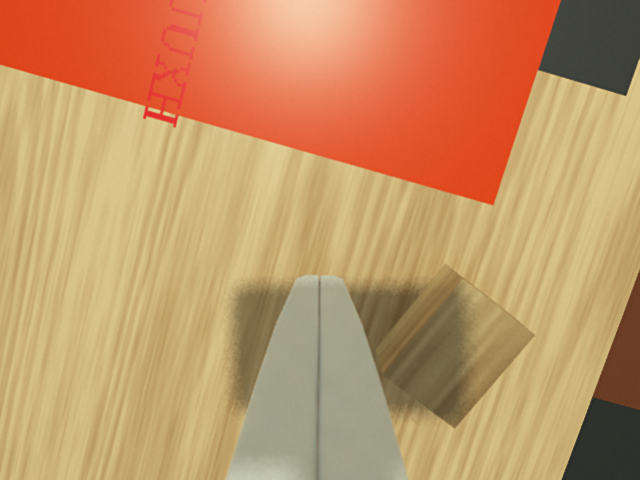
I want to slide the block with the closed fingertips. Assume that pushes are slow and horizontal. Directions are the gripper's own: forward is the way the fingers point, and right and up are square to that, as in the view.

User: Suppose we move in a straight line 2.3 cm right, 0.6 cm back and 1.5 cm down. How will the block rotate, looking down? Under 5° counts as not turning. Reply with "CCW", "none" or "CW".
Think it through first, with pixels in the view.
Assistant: The push goes from [319, 281] to [416, 346].
In the view, it goes mostly right.
The center of mass is at [449, 342].
The push's line passes below the center of mass.
Pushing right, below the center of mass, turns it counterclockwise.
Answer: CCW
